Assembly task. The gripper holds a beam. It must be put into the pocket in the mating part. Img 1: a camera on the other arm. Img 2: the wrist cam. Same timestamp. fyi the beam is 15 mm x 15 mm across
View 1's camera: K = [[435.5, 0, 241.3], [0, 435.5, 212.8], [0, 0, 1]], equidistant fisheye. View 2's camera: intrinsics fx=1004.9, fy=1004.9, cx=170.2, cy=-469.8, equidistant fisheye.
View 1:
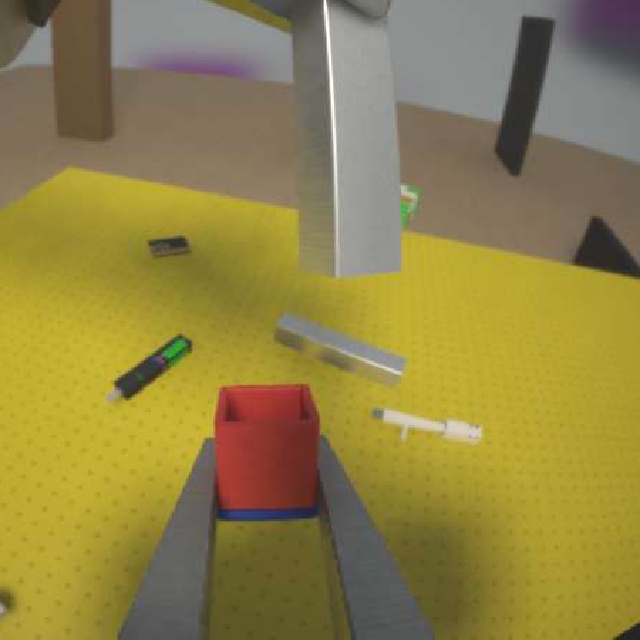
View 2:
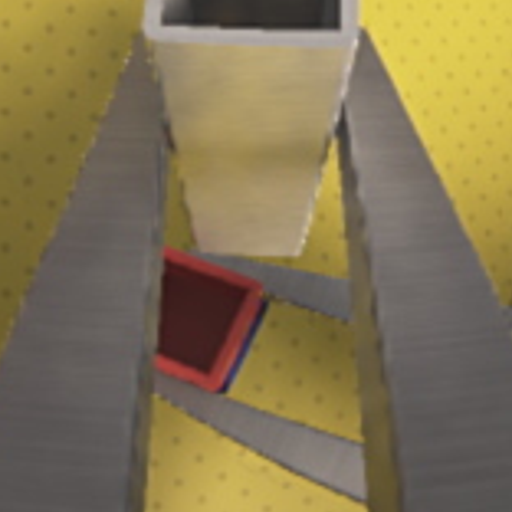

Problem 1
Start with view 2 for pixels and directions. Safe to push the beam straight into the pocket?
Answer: No. Roll the beam 19 degrees clockwise, as seen from its back end. Shift the beam 11.3 mm to the left and 12.4 mm toward the bottom of the picture. Then slide it straight in.
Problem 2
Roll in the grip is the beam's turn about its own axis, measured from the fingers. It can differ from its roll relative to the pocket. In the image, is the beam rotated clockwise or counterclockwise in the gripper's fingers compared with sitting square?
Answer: clockwise
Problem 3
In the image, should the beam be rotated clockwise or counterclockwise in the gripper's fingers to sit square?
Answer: counterclockwise
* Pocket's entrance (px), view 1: x=265, y=403
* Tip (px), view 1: x=349, y=270
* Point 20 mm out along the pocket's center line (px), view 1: x=265, y=312
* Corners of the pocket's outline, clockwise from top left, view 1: x=228, y=389, x=300, y=387, x=309, y=418, x=225, y=420
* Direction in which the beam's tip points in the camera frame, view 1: [0.02, 1.00, -0.01]
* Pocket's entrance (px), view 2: x=181, y=313
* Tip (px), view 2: x=250, y=206
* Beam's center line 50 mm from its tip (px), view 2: x=253, y=96
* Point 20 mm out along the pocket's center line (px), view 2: x=174, y=297
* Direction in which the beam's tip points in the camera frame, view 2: [0.06, 0.78, 0.62]
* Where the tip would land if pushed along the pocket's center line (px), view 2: x=249, y=243
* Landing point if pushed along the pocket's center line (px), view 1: x=345, y=409
